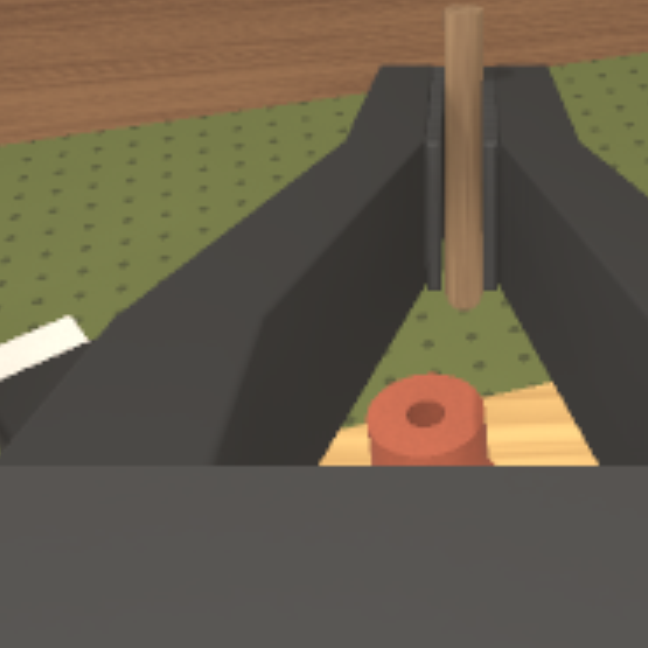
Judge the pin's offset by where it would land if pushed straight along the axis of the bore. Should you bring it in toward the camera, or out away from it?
Out away from it
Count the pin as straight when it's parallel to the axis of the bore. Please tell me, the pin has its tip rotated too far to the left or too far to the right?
Too far to the left.
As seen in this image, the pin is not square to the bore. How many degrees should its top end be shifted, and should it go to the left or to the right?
4 degrees, to the left
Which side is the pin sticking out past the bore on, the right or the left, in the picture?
right
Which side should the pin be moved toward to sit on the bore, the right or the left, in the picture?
left
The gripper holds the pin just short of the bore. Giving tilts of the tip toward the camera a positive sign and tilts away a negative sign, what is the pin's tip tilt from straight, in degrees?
+11°
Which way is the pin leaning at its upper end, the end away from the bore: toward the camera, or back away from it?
Back away from it
